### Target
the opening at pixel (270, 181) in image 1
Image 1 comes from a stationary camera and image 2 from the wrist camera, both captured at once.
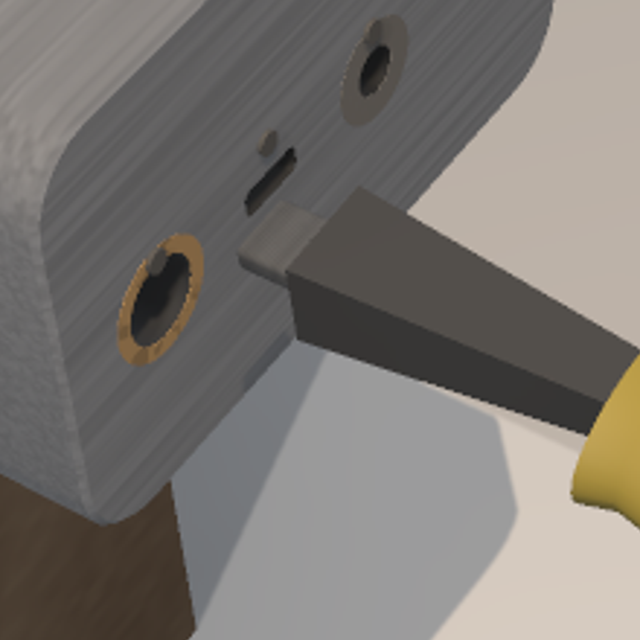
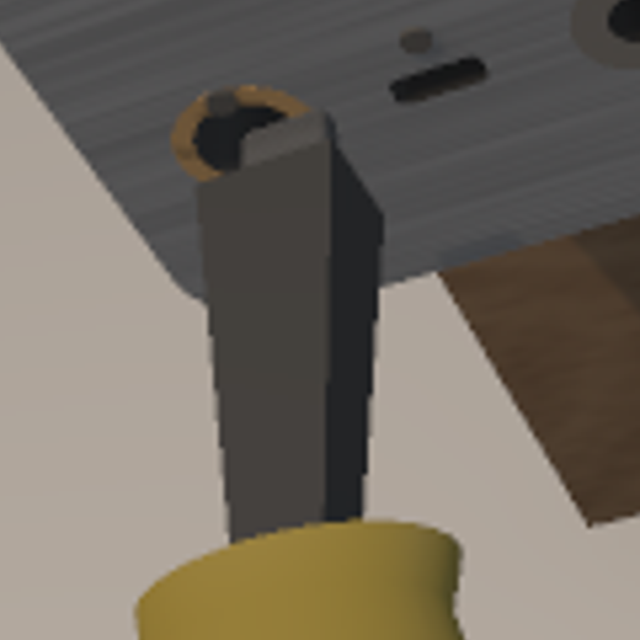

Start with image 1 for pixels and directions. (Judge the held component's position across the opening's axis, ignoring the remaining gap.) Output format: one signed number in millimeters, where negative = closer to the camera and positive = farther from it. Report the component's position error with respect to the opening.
-8.9

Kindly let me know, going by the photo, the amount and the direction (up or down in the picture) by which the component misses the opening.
Down, 3.5 mm

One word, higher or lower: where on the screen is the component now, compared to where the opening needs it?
lower
